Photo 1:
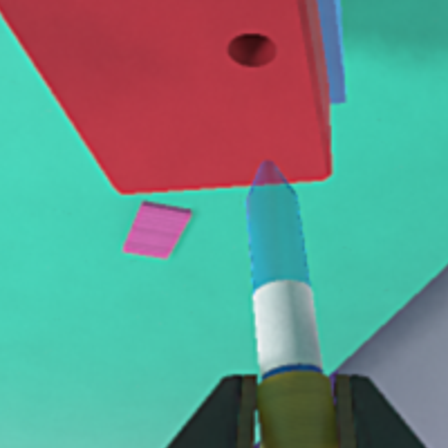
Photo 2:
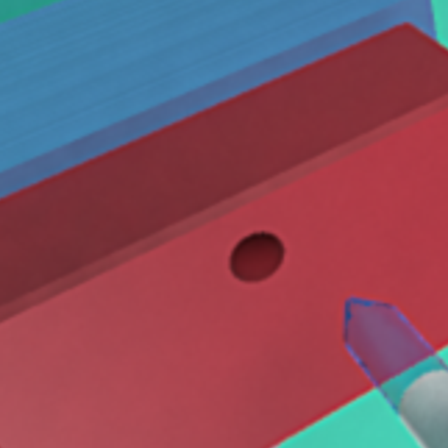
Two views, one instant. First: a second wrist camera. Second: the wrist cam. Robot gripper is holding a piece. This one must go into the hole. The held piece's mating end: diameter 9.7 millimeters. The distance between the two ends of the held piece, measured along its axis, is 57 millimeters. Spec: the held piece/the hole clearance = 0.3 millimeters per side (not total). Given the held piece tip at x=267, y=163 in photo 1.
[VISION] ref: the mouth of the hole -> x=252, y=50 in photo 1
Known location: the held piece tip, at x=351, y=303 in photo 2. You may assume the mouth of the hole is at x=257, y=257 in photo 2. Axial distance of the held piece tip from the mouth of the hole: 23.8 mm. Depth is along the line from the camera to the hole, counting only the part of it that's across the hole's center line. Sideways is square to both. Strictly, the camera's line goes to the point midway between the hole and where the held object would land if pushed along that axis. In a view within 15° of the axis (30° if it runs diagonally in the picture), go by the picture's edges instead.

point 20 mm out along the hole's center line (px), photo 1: x=249, y=129
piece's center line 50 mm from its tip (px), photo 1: x=298, y=428
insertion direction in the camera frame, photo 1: [0.01, -0.82, 0.57]
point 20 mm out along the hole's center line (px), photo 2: x=309, y=320
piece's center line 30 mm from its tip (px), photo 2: x=438, y=409
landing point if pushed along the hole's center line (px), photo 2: x=285, y=230
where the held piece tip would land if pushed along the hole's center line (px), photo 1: x=269, y=69
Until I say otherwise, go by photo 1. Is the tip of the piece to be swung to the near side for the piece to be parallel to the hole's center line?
yes
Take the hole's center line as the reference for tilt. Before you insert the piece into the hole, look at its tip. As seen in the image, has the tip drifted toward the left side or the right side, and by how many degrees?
The left side, 6.2 degrees
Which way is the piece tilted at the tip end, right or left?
Left
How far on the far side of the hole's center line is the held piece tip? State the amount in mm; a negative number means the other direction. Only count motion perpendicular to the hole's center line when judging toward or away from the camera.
6
